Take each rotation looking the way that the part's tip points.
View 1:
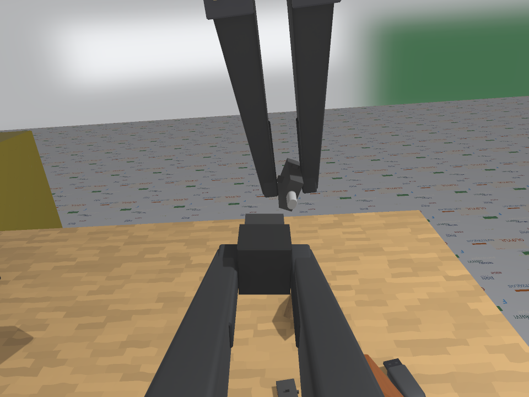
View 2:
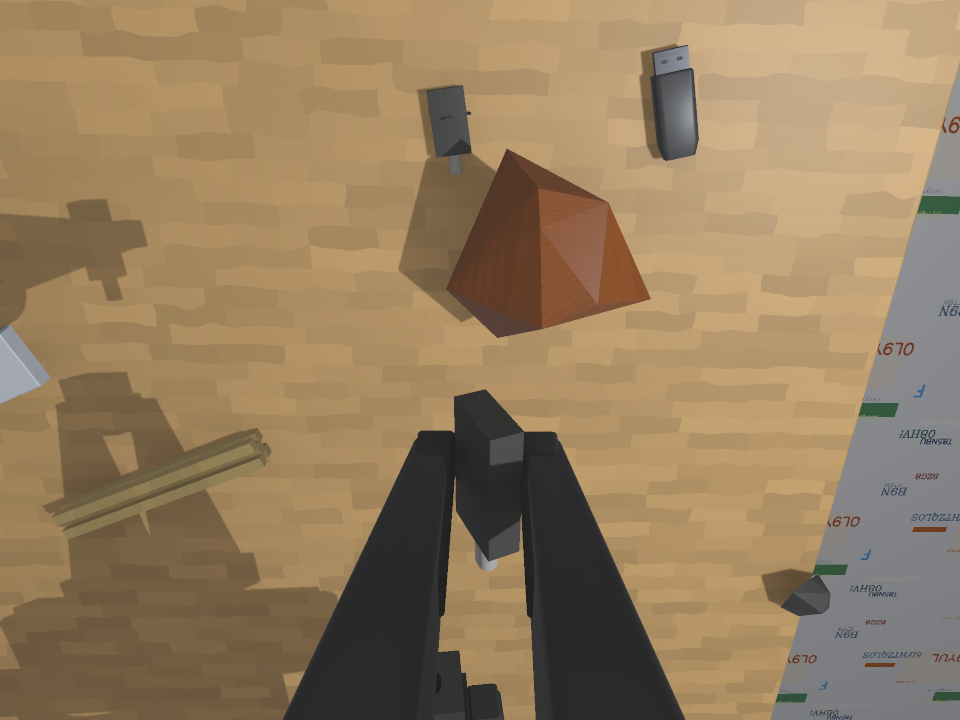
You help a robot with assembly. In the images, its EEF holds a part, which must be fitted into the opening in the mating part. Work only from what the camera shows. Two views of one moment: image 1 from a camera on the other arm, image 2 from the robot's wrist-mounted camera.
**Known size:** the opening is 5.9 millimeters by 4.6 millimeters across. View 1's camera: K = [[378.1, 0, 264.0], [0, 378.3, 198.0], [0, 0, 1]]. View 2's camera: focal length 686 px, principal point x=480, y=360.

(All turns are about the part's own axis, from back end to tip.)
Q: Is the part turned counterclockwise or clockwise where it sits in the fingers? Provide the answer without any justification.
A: counterclockwise
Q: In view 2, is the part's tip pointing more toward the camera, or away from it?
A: away
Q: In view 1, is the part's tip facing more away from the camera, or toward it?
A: toward
